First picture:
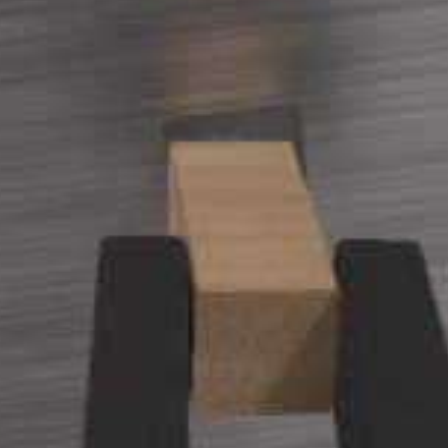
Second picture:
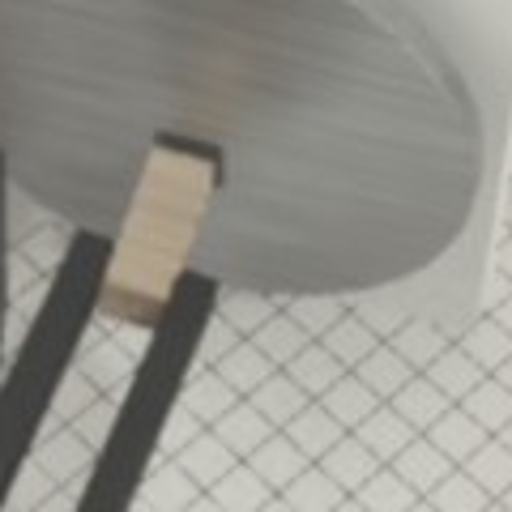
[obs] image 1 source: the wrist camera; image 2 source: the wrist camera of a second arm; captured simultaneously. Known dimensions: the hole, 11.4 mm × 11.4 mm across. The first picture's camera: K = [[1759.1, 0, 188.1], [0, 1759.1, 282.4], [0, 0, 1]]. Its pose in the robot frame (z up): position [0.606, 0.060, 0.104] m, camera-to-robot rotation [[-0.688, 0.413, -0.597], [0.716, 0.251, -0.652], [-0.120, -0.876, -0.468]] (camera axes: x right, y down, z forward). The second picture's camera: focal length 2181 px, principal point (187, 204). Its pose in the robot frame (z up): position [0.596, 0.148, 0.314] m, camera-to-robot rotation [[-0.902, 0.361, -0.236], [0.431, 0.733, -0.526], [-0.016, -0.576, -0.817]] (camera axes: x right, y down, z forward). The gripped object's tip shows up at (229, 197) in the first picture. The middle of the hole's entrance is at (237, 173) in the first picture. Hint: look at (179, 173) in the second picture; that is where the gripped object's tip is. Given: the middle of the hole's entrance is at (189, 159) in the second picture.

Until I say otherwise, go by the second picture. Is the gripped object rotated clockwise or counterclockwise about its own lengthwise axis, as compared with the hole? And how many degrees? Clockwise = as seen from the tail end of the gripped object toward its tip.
Clockwise, 8.0°
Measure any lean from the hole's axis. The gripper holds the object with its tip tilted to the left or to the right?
The tip is tilted to the left.
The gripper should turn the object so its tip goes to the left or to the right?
So the tip goes to the right.
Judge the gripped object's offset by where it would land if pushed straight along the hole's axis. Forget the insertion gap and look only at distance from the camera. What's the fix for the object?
Move it toward the camera.
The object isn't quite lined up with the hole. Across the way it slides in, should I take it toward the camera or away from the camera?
toward
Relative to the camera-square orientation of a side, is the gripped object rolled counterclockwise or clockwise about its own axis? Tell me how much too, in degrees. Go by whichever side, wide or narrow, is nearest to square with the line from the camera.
Can't tell exactly from this view: somewhere between 14.0° clockwise and 14.0° counterclockwise. A closer look or another angle would help.
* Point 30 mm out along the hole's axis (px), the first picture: (263, 357)
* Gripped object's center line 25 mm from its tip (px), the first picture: (264, 350)
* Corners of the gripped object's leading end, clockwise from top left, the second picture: (152, 145), (214, 164), (206, 199), (145, 181)
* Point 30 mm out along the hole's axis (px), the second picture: (124, 316)
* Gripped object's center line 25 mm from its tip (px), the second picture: (132, 305)
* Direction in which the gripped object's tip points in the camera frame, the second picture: [0.28, -0.79, 0.55]
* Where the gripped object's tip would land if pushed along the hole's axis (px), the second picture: (184, 162)
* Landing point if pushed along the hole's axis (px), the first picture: (227, 186)
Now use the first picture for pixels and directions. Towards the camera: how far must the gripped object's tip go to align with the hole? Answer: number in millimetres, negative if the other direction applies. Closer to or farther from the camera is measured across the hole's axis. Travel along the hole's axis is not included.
1.1
